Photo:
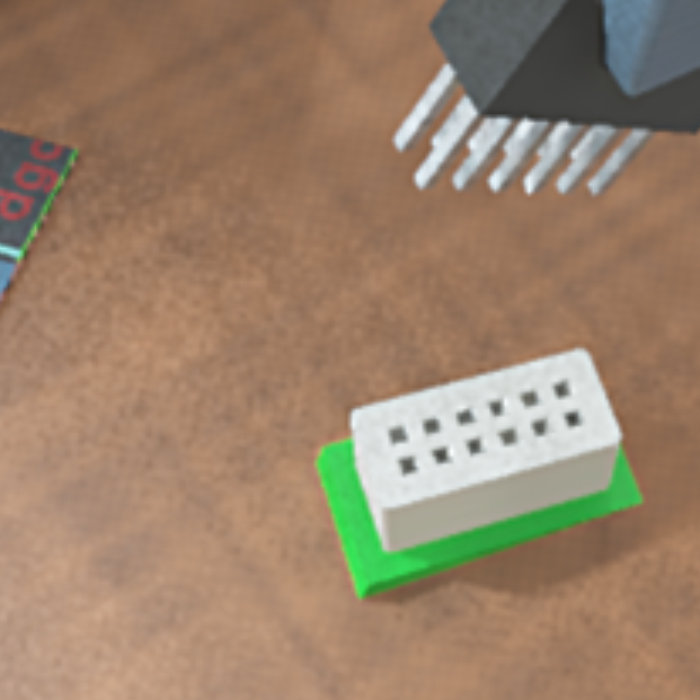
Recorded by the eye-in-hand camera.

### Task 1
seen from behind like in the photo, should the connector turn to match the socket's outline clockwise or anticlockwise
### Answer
clockwise

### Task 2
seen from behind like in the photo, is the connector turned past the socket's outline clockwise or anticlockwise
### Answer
anticlockwise

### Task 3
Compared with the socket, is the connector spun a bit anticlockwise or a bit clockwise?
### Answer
anticlockwise

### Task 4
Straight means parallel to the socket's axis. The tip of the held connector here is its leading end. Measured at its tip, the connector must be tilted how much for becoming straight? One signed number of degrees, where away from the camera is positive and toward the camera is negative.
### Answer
+15°

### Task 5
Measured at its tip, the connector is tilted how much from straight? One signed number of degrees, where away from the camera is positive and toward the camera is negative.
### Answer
-15°

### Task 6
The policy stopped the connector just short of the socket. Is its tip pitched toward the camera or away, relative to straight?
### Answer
Its tip is pitched toward the camera.

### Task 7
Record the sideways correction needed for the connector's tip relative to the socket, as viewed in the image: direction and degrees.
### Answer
Right, 28°

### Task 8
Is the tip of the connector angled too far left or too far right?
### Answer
Too far left

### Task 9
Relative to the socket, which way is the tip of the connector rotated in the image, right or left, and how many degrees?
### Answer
Left, 28 degrees
